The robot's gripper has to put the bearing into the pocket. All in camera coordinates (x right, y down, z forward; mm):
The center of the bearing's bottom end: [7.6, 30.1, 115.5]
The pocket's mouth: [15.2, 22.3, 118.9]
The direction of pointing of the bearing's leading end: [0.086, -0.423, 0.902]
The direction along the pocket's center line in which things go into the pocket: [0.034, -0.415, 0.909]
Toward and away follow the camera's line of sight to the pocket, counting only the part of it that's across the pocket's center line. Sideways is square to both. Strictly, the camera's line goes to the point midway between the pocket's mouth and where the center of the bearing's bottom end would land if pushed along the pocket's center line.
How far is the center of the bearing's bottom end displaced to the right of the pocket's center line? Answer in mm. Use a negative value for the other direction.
-8.0
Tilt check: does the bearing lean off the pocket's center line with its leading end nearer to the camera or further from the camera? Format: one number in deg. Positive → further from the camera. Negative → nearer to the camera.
0
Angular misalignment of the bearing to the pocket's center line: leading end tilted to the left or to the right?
Right
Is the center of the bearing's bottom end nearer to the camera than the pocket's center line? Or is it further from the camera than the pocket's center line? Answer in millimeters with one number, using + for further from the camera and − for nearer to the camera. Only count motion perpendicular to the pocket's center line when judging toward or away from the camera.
4.8
